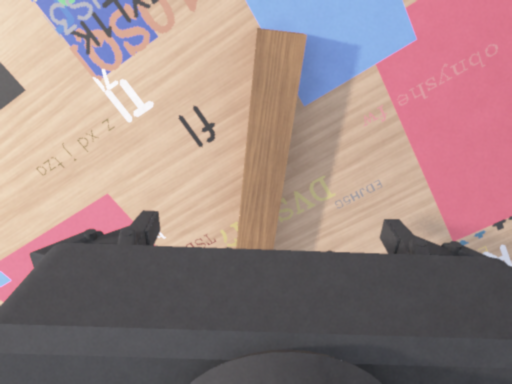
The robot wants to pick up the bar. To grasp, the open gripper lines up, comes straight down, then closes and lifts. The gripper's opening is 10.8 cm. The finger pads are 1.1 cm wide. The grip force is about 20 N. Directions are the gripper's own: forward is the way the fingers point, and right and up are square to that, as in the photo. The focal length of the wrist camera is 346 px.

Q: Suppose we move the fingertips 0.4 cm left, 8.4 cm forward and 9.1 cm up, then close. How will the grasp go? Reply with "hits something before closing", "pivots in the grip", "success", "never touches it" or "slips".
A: never touches it

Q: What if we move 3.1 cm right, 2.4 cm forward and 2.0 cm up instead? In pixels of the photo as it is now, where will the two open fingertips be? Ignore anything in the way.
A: [227, 165] and [433, 172]

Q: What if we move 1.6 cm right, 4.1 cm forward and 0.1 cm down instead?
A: [204, 186] and [385, 193]

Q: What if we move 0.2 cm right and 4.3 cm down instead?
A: [171, 288] and [369, 295]

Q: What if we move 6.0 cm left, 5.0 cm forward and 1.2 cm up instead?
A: [78, 155] and [260, 162]
